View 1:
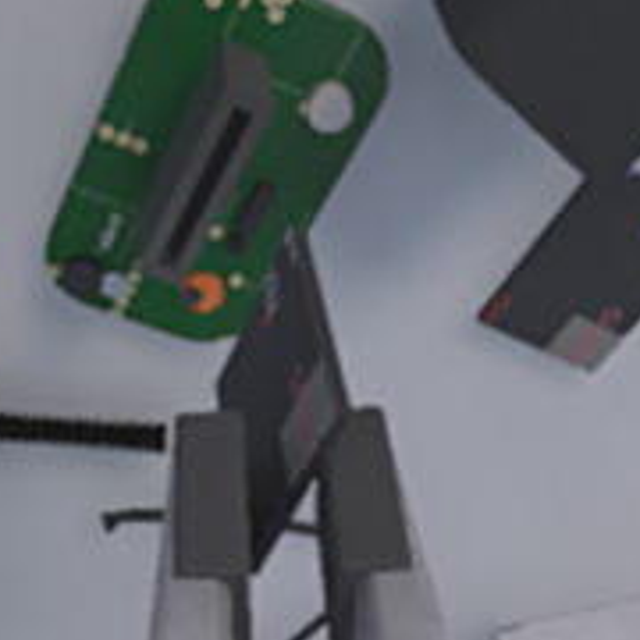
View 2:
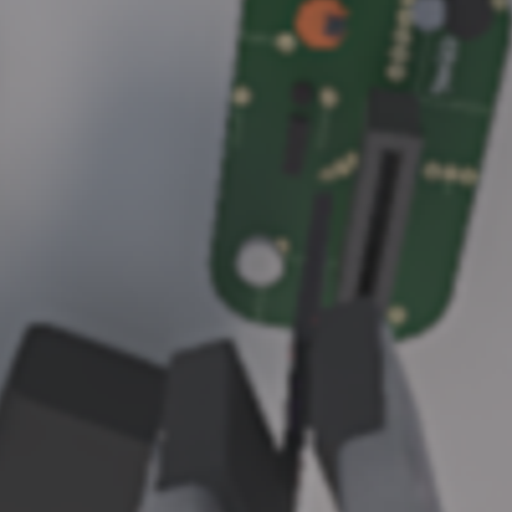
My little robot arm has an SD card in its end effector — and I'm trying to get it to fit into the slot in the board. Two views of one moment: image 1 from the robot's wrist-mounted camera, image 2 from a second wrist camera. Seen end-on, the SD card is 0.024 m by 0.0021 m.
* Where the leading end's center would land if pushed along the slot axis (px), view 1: (247, 228)
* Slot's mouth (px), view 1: (202, 192)
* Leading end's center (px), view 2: (315, 287)
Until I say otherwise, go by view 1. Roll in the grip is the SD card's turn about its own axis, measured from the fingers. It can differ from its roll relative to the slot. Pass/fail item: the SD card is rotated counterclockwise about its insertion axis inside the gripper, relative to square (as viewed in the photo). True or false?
False
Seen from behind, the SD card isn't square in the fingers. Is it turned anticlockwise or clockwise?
clockwise
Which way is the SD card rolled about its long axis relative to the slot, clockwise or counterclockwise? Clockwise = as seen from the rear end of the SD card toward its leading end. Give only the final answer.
Counterclockwise
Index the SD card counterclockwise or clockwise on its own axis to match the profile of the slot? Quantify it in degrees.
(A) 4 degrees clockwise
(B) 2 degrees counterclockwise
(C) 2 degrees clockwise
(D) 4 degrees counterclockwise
A
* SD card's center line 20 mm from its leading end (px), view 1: (279, 421)
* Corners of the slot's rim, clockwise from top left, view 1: (235, 105), (254, 114), (173, 270), (156, 263)
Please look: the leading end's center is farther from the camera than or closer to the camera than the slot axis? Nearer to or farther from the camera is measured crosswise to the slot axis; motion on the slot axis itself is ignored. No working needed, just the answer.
Farther
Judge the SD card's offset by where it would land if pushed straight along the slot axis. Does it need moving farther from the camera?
No.
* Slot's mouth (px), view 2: (375, 239)
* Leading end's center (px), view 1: (258, 311)
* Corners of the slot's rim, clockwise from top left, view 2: (382, 148), (403, 151), (369, 324), (349, 321)
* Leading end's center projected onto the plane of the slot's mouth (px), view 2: (319, 213)
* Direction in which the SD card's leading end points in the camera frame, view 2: [0.08, -0.55, 0.83]
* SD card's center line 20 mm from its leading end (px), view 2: (301, 379)
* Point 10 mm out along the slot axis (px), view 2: (376, 278)
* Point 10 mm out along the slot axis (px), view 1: (206, 234)
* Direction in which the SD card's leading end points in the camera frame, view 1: [-0.13, -0.71, 0.69]
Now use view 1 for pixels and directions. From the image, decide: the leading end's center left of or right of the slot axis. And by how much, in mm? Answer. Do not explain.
5 mm right
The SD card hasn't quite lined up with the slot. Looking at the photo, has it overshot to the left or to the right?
It has overshot to the right.
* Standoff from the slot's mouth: 19 mm
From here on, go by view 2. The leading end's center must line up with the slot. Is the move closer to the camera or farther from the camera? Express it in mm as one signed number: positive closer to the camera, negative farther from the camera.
-3
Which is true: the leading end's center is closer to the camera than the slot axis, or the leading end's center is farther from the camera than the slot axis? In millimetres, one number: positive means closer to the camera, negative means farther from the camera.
3
